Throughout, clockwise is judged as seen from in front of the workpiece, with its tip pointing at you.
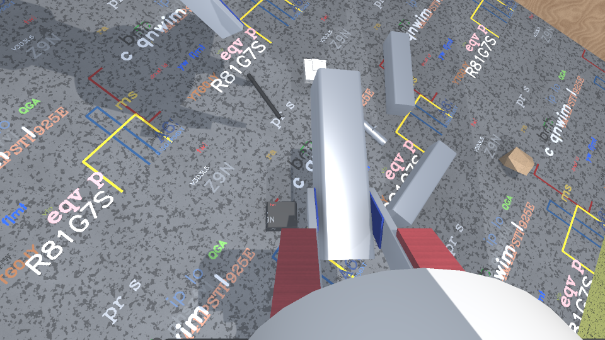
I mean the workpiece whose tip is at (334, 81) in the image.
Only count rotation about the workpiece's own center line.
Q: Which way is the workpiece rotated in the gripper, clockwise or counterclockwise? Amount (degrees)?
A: 10° counterclockwise
